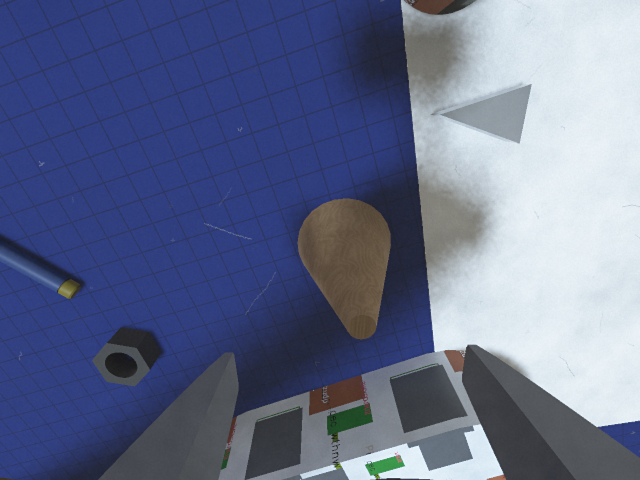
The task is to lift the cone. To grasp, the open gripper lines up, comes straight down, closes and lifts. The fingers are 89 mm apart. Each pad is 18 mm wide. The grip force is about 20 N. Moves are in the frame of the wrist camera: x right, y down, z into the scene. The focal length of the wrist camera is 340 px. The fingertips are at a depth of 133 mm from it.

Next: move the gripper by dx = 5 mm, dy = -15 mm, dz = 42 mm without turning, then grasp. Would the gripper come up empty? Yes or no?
No

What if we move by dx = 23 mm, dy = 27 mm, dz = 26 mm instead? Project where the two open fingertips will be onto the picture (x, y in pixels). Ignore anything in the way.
(298, 405) and (488, 399)

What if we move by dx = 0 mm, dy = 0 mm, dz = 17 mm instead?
(245, 355) and (447, 348)

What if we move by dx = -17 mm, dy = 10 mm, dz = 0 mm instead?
(193, 394) and (420, 386)

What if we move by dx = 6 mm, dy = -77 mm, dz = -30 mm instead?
(231, 153) and (524, 143)

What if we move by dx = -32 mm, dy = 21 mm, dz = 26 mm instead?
(182, 393) and (372, 387)

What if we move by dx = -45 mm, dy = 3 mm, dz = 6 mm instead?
(129, 370) and (346, 362)

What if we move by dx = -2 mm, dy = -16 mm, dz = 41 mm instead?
(252, 307) and (426, 301)

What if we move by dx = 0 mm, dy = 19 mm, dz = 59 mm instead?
(262, 362) and (419, 357)
